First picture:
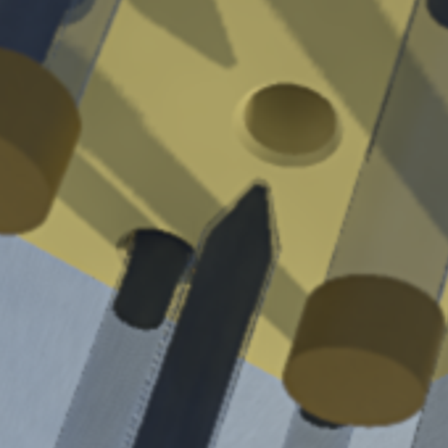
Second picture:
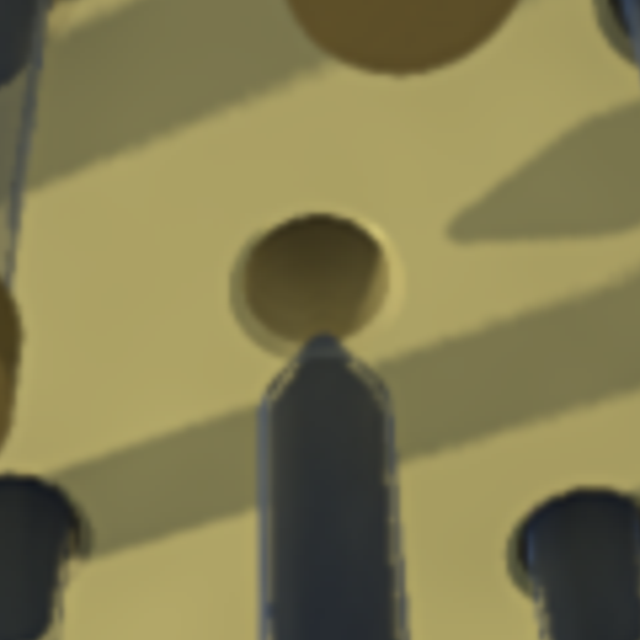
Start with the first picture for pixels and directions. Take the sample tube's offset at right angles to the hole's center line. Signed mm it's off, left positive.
0.8 mm

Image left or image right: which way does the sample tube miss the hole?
Image left

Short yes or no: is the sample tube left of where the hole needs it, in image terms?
Yes
